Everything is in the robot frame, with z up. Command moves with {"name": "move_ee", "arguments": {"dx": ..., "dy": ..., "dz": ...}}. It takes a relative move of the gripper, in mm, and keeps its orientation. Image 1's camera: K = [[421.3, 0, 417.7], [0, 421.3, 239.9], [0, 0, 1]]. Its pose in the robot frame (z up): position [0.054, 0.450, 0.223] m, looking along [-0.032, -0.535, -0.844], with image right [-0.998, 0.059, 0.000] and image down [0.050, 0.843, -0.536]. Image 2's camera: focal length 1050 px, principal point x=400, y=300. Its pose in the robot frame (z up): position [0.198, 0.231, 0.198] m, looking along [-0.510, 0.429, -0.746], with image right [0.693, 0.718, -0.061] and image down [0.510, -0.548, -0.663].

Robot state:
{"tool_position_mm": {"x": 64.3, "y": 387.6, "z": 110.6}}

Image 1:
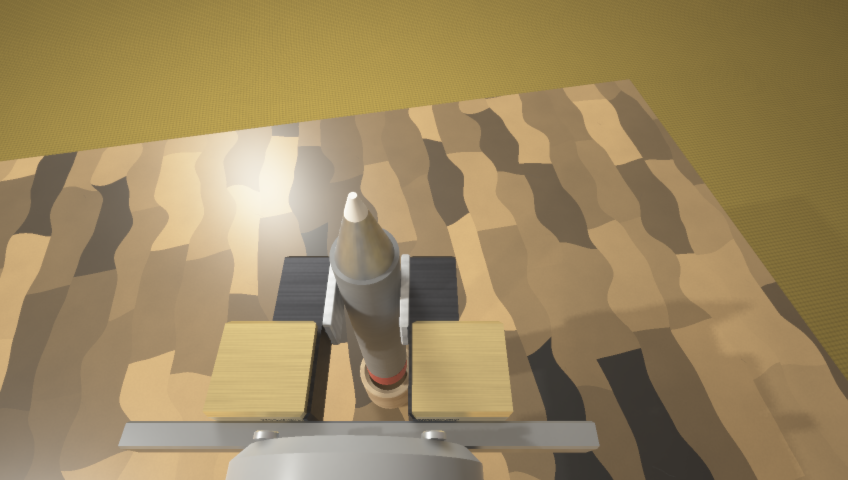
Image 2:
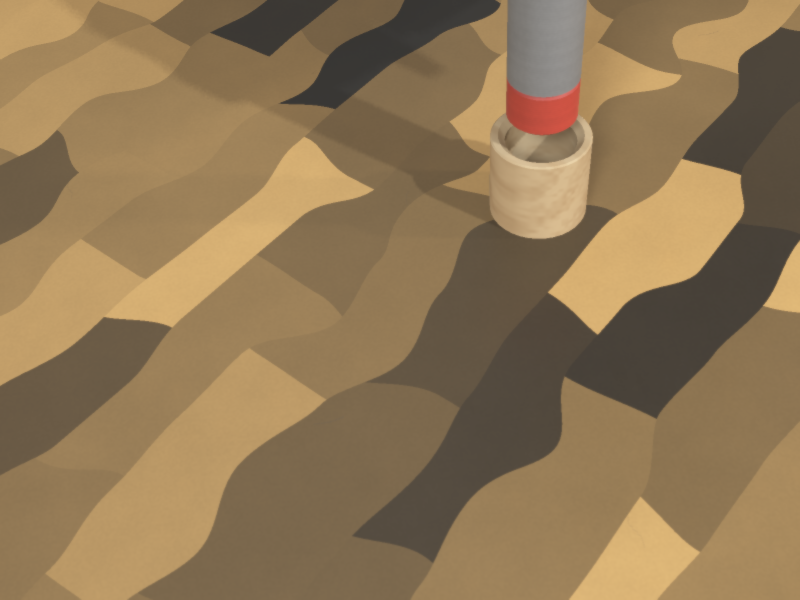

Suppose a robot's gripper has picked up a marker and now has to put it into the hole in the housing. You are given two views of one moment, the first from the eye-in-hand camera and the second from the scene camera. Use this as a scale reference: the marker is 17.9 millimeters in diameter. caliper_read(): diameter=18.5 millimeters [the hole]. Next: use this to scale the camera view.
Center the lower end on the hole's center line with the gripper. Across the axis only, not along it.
{"name": "move_ee", "arguments": {"dx": 0.1, "dy": 0.0, "dz": 0.0}}
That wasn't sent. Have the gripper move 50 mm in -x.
{"name": "move_ee", "arguments": {"dx": -50.0, "dy": 0.0, "dz": 0.0}}
